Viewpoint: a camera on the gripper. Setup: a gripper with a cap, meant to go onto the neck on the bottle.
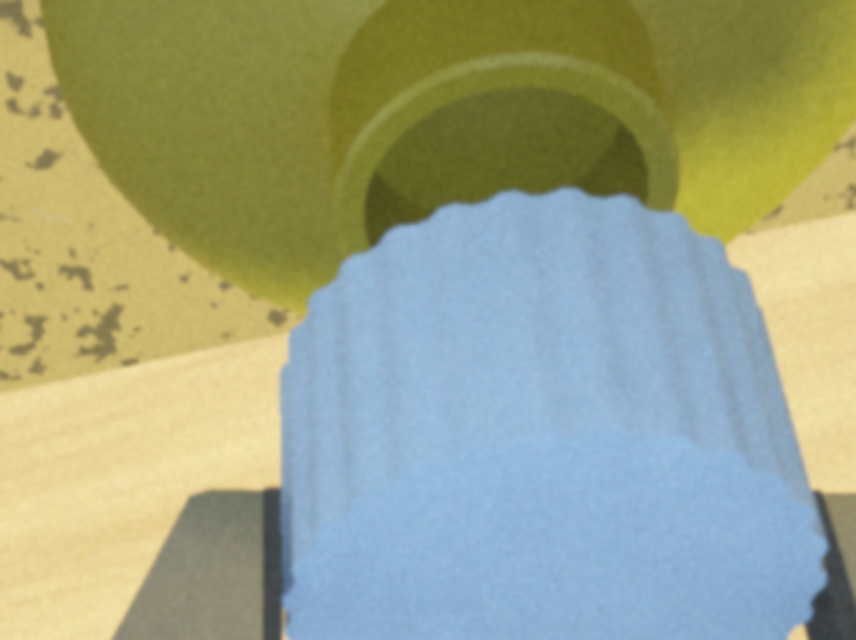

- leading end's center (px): [517, 381]
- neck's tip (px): [504, 208]
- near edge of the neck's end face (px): [486, 68]
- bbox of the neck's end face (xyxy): [339, 64, 673, 328]
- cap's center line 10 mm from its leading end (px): [533, 499]
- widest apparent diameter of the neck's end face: 338 px
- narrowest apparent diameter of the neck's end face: 257 px
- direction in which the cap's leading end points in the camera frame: [0.00, -0.82, 0.57]
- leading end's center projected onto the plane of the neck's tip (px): [499, 243]
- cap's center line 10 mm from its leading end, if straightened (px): [532, 499]

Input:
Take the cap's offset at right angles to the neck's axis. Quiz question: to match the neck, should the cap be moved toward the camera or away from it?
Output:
Toward it

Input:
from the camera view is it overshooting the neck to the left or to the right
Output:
to the left
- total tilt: 0 degrees
